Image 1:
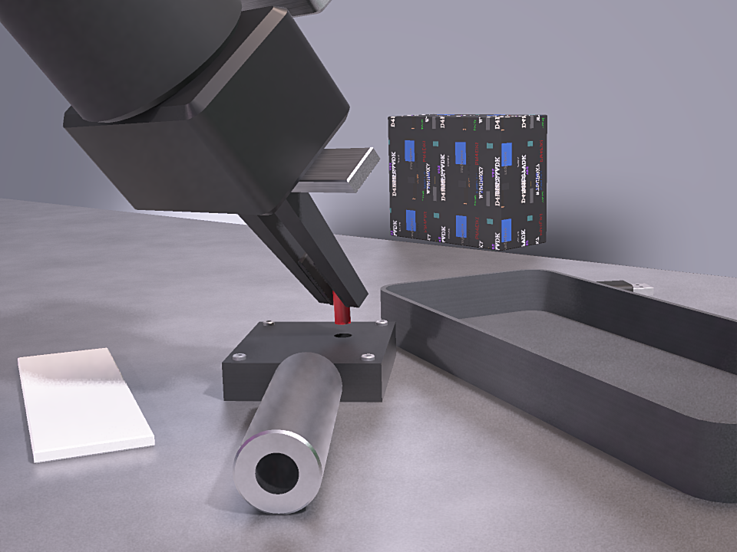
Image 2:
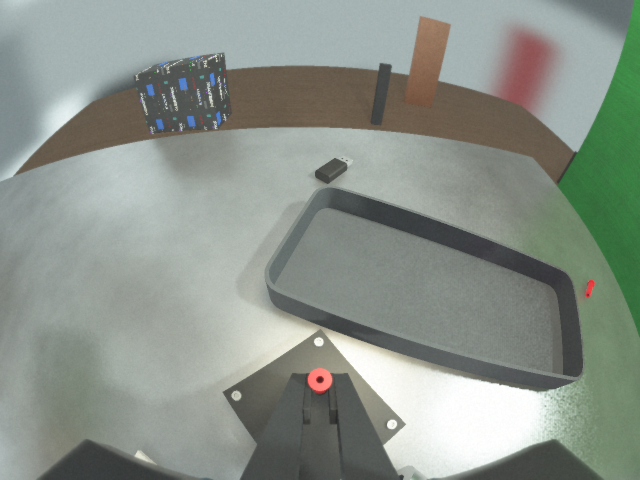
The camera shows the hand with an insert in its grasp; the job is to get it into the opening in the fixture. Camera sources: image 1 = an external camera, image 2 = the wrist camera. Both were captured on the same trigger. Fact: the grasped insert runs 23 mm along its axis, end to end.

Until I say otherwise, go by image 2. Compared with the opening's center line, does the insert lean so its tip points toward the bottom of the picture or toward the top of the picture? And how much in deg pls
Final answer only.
0°
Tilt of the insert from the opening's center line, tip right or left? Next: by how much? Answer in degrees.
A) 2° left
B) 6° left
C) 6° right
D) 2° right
D
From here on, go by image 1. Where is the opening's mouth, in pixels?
(343,335)
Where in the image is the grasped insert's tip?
(342,322)
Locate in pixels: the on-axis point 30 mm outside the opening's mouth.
(340,263)
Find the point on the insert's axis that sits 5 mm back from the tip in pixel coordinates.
(342,311)
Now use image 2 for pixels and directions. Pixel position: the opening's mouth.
(319,388)
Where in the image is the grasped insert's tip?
(320,386)
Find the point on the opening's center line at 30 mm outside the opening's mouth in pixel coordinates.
(323,379)
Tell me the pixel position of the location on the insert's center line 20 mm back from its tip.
(320,380)
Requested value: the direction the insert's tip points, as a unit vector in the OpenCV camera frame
[0.00, 0.63, 0.77]
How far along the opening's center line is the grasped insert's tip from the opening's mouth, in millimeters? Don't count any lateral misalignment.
5.3 mm
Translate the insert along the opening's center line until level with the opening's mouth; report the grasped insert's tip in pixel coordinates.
(319,387)
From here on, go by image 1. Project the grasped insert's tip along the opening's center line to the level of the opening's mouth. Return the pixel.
(343,335)
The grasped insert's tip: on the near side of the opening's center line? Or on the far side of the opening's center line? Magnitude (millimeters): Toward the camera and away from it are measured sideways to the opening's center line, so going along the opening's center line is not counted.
far side, 0.2 mm
